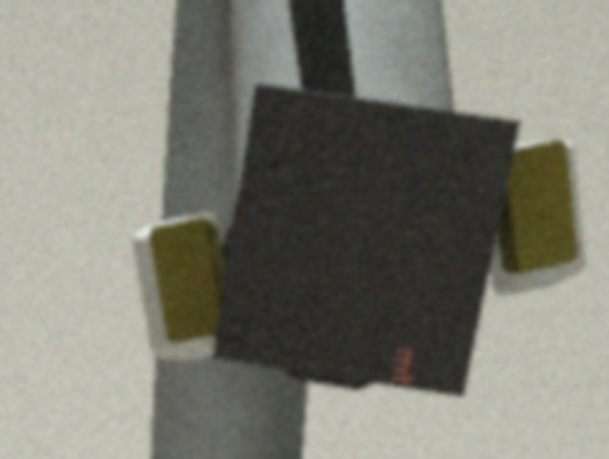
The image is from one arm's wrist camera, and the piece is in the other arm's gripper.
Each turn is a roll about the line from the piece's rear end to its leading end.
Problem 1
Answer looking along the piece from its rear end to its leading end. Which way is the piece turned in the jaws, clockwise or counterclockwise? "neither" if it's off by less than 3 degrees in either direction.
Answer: counterclockwise

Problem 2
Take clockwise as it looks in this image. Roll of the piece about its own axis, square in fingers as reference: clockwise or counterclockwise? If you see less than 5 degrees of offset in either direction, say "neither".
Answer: clockwise

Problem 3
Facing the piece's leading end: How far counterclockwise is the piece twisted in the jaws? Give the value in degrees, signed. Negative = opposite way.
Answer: -19

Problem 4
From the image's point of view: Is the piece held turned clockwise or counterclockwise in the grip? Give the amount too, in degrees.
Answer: 19 degrees clockwise
